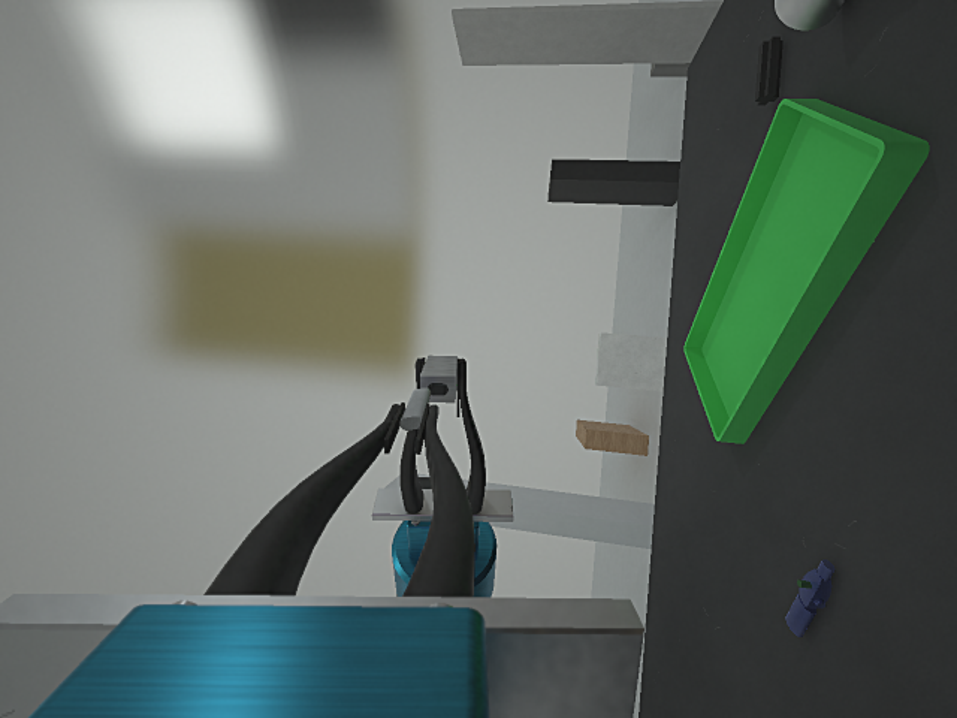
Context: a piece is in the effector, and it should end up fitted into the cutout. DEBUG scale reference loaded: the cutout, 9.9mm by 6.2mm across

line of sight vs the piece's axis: 19 degrees
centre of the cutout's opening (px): [437, 389]
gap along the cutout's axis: 5.6 mm
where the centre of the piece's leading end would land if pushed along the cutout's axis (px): [422, 390]
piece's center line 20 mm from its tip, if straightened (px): [416, 409]
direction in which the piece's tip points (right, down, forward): [-0.01, -0.22, 0.98]

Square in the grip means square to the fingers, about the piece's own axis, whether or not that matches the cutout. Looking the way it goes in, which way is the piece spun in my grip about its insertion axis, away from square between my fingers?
Counterclockwise

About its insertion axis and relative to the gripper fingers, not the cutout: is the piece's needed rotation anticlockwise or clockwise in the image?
clockwise

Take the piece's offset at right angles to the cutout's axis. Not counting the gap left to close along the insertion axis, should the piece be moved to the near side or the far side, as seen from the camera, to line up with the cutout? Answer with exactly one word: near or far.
near
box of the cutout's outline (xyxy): [427, 383, 448, 395]
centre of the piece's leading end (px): [421, 393]
